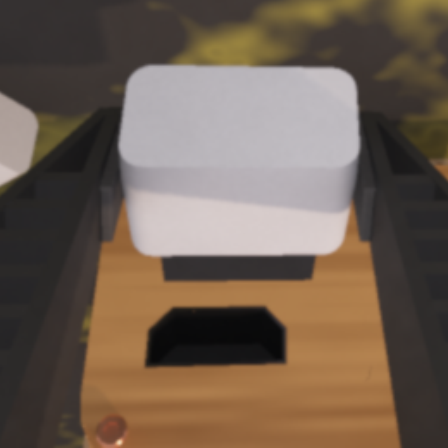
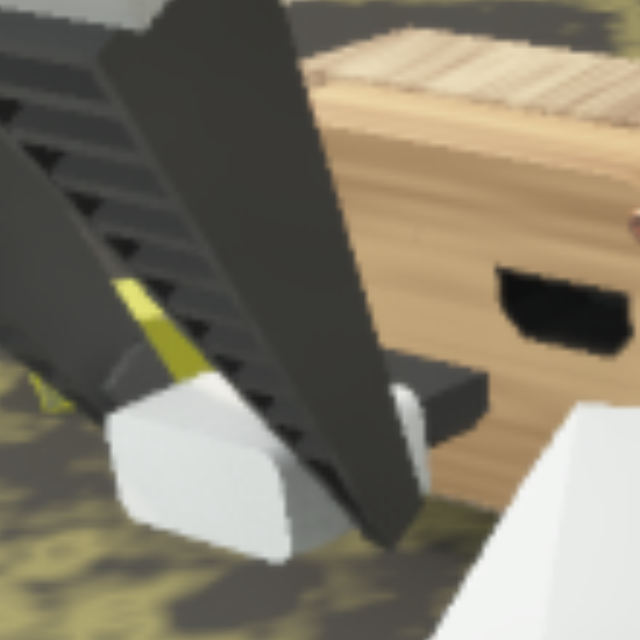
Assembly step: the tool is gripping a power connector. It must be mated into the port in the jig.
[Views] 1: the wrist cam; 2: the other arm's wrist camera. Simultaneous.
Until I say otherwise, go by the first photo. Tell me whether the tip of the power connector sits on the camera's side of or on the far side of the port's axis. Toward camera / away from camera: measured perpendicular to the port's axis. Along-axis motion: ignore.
Far side

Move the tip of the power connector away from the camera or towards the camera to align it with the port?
Towards
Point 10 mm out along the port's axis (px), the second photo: [518, 337]
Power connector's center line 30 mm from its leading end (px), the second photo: [257, 460]

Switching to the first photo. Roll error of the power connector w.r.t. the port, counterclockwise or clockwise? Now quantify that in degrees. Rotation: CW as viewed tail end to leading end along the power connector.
0°
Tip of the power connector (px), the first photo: [239, 254]

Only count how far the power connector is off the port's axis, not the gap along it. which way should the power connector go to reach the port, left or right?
left

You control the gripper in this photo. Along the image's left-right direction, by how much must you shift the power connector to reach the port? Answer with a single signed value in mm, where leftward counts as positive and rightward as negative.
+3.1 mm
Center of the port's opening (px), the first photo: [217, 335]
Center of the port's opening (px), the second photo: [565, 314]
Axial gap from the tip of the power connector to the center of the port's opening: 25.2 mm
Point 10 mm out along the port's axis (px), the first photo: [217, 311]
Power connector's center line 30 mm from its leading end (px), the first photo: [241, 154]
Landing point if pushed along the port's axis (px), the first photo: [236, 321]

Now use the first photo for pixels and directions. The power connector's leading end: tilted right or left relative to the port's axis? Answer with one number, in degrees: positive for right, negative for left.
1

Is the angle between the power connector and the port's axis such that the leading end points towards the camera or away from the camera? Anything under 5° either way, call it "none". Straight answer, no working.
none

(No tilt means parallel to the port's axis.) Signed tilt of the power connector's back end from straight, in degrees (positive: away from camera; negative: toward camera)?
-2°
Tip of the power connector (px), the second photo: [425, 386]
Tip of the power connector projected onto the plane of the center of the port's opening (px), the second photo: [548, 326]

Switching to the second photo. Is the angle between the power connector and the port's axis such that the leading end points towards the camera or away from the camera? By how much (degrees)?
Away, 2°

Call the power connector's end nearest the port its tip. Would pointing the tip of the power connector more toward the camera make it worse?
No

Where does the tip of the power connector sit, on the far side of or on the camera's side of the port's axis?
Far side

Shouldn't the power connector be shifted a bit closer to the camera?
Yes
